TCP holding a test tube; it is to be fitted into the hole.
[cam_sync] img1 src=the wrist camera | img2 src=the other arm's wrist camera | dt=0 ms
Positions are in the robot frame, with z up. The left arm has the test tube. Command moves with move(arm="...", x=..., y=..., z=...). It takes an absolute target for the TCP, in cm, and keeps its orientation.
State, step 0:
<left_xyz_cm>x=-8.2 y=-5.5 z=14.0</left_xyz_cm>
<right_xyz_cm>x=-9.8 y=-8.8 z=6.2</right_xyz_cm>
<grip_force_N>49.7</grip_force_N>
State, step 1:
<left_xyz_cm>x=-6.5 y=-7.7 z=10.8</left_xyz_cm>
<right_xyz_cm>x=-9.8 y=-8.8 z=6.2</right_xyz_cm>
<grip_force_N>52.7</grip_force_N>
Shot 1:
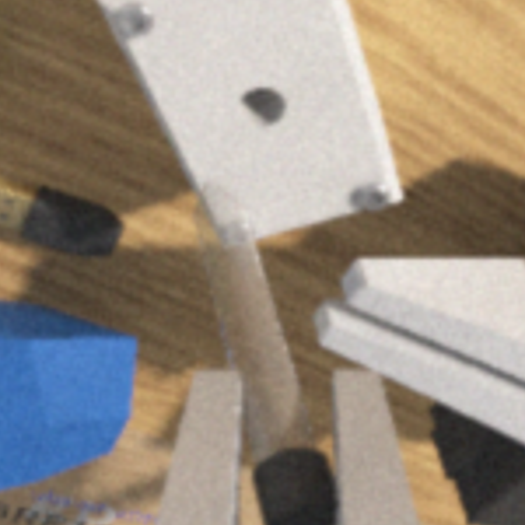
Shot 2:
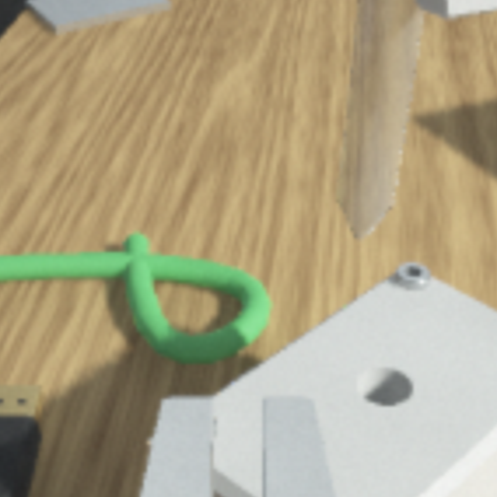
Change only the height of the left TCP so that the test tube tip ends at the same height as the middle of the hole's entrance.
move(arm="left", x=-6.5, y=-7.7, z=8.4)
